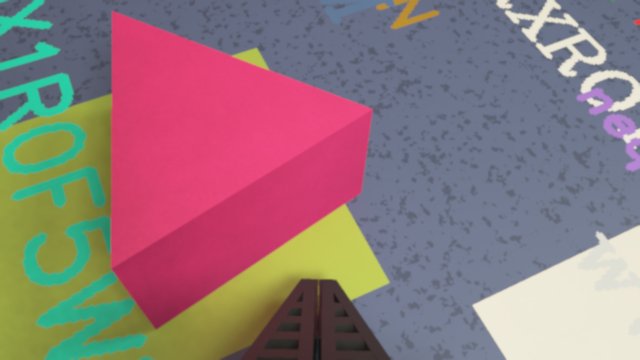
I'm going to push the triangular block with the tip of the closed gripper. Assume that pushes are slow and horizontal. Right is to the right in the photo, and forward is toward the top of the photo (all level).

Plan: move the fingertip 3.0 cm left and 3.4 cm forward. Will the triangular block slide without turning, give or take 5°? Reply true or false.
true

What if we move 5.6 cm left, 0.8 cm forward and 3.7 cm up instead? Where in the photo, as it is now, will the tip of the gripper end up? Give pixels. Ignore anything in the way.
(84, 204)

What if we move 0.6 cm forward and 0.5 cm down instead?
(318, 282)

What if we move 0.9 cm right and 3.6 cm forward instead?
(346, 189)
